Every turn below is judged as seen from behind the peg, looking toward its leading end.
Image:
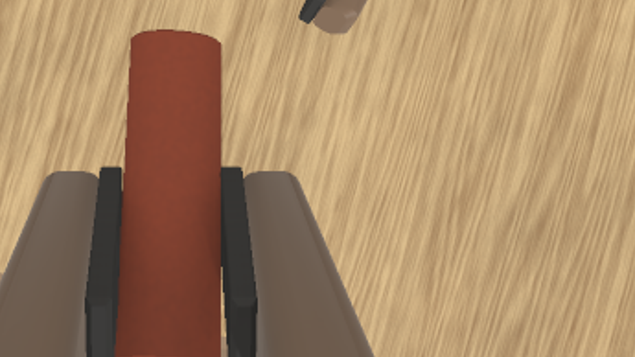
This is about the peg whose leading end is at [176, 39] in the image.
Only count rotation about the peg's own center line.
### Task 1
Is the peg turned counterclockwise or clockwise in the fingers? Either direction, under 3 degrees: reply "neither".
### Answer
clockwise

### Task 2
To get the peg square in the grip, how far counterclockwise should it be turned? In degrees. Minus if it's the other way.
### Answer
9
